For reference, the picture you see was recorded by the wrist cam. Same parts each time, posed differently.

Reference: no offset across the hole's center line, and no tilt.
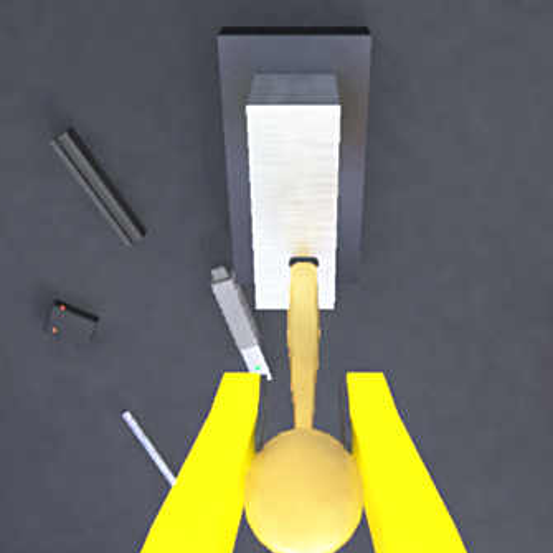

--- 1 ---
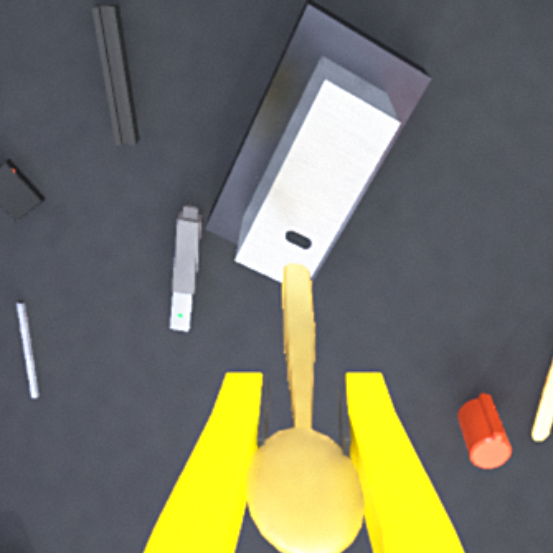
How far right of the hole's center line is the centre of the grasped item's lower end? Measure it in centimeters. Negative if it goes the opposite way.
-0.09
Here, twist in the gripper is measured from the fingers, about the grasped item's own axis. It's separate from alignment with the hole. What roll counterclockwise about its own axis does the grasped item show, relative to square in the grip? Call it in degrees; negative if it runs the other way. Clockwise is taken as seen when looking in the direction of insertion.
-10
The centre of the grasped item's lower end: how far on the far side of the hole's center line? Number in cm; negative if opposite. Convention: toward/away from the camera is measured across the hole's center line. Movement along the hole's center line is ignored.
0.18
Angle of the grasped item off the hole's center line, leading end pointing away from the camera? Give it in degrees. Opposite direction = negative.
-1
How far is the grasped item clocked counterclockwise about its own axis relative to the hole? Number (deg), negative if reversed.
18
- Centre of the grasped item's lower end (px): [296, 265]
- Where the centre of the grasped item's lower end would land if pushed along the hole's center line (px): [296, 244]

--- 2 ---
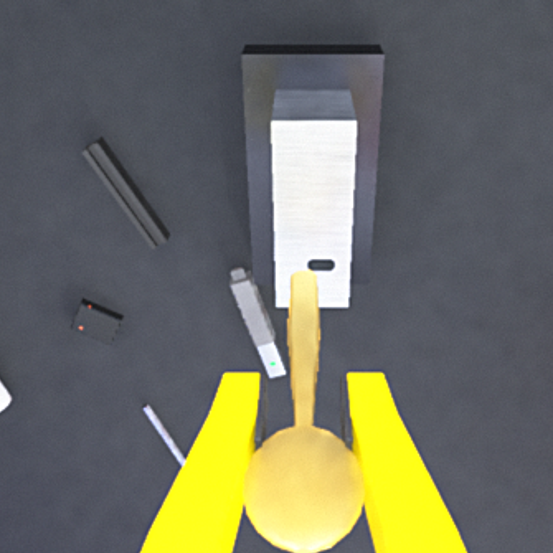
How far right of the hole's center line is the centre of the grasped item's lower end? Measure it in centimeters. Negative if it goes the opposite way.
-0.66
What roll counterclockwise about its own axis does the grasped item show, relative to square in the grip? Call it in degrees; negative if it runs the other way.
0
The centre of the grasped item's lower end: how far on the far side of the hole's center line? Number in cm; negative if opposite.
-0.64
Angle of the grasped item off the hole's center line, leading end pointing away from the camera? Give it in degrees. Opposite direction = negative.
2
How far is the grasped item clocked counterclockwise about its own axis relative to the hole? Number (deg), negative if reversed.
0
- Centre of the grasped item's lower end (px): [304, 272]
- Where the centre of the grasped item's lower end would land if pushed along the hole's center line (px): [303, 250]

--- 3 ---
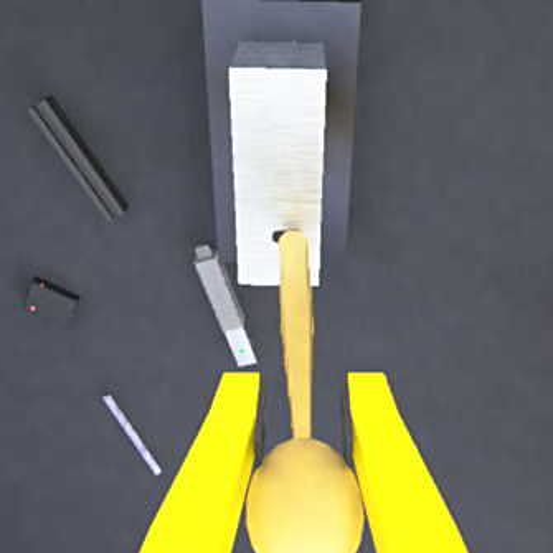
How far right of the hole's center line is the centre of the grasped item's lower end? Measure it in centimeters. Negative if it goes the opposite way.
0.20
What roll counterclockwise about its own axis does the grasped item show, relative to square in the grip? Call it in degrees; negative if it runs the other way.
0
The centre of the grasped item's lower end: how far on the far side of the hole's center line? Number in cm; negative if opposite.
-0.20
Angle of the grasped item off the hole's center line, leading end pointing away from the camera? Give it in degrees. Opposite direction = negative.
-10
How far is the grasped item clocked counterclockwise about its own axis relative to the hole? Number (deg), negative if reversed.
1
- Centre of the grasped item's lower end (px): [293, 233]
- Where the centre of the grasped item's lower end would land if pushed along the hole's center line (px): [293, 231]

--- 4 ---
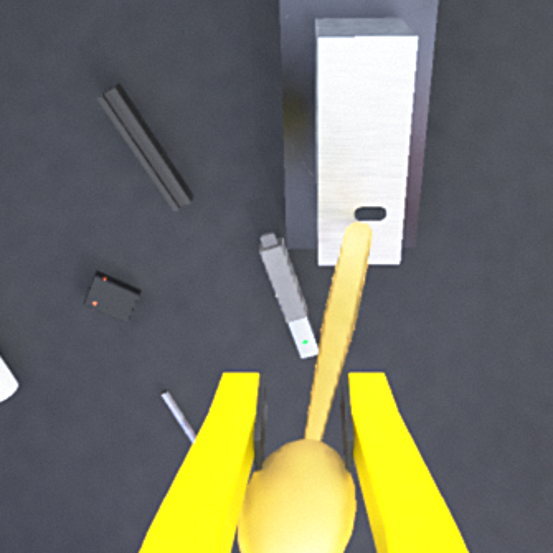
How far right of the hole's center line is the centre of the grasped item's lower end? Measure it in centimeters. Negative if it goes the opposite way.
-0.41
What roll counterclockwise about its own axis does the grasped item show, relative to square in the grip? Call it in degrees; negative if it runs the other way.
1
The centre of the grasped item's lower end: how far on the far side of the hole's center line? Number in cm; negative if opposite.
0.17
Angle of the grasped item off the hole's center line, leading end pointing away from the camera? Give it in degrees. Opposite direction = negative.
-12
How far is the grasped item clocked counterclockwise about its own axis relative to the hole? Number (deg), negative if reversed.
-1
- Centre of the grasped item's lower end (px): [360, 225]
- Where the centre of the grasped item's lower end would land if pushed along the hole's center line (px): [359, 221]

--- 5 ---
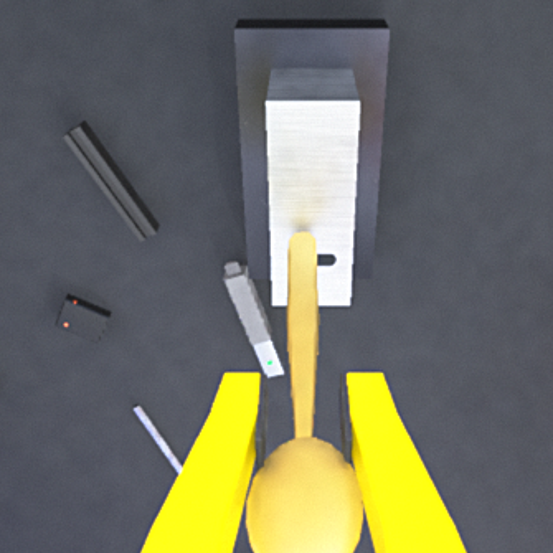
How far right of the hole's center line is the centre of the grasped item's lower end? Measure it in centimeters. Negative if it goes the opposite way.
-0.66
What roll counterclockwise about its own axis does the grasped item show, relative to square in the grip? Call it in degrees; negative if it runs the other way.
6
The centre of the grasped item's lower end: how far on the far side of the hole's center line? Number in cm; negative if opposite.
-1.11
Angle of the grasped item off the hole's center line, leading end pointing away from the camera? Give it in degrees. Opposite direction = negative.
-9
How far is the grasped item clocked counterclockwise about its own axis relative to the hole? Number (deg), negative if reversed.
6
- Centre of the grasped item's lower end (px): [302, 234]
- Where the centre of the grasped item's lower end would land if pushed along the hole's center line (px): [302, 232]

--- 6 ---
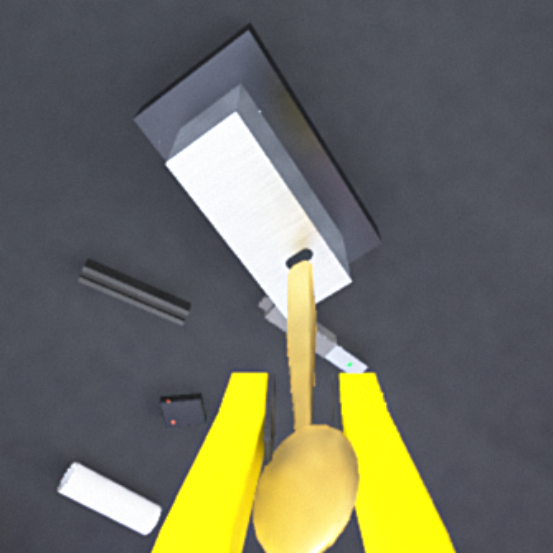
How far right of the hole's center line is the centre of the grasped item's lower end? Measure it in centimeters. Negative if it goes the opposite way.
0.02
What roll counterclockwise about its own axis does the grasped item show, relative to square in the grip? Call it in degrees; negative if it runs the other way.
29
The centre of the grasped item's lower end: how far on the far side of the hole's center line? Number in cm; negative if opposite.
-0.01
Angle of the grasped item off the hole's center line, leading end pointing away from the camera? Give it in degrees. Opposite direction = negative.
-1
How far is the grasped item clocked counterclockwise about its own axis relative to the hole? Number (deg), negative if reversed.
-5
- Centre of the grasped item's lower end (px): [300, 265]
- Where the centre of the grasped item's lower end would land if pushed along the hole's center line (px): [299, 258]
